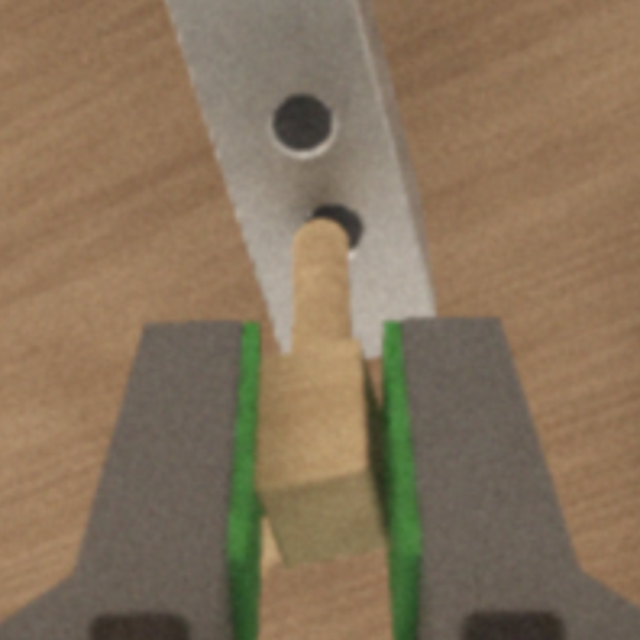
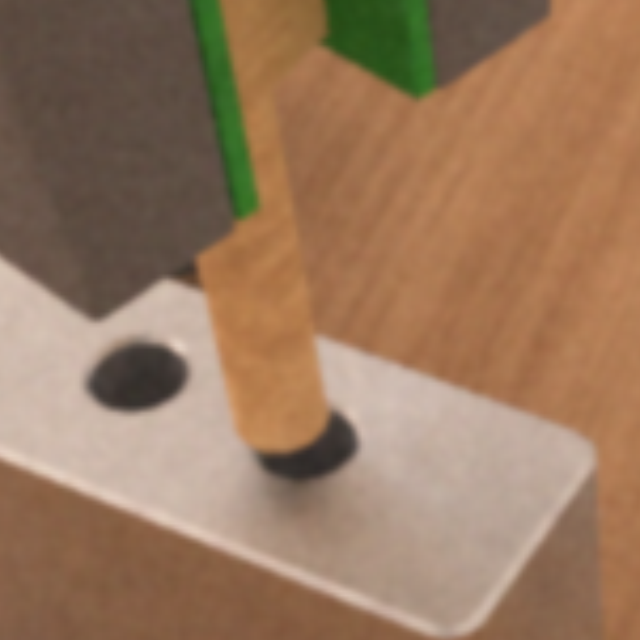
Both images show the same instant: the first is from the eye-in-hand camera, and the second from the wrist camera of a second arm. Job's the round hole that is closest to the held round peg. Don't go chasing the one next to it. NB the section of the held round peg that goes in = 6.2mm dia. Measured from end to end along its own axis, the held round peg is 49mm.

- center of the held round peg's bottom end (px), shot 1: (320, 243)
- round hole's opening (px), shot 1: (333, 232)
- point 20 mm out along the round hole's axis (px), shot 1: (336, 324)
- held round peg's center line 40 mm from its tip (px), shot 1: (323, 456)
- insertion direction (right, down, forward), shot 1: [0.03, -0.56, 0.83]
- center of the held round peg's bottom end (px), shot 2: (281, 420)
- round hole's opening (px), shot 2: (306, 438)
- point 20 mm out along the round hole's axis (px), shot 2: (262, 208)
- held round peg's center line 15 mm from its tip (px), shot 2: (247, 248)
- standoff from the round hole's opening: 3 mm
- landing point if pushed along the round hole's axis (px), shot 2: (287, 449)
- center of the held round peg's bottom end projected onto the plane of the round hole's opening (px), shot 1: (320, 231)
